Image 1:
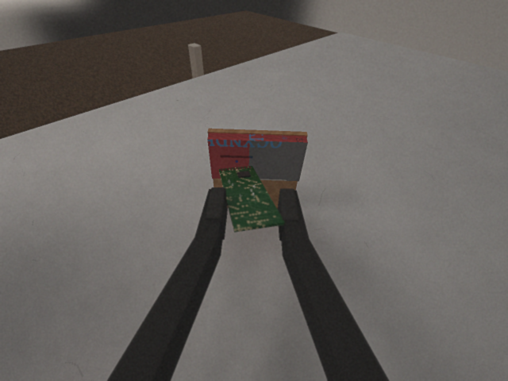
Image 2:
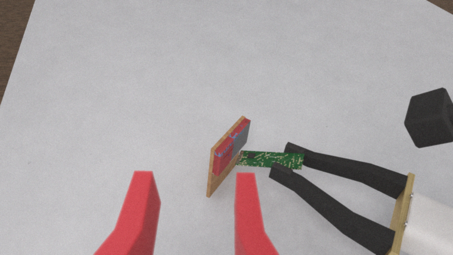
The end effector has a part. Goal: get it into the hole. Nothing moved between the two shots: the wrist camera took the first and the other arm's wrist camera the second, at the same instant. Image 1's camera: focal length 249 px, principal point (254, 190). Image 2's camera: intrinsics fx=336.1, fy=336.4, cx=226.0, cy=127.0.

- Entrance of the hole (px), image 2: (229, 152)
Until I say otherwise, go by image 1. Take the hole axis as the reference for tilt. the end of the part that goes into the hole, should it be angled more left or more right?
right
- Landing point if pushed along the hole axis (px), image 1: (236, 157)
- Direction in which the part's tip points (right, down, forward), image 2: [-0.93, -0.03, 0.35]
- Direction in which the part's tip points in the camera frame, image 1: [-0.22, -0.45, 0.87]
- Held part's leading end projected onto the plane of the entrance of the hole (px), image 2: (228, 153)
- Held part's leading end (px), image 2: (238, 157)
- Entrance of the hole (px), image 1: (236, 156)
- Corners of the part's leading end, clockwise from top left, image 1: (218, 168), (252, 165), (252, 167), (219, 171)
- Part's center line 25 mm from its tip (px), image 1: (242, 185)
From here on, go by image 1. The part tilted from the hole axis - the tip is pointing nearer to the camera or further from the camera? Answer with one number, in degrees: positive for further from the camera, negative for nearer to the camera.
+19.2
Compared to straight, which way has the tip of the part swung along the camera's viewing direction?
Away from the camera
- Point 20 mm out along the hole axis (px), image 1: (234, 176)
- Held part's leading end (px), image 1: (235, 168)
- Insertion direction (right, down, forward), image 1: [0.01, -0.71, 0.70]
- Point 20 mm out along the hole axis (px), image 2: (245, 160)
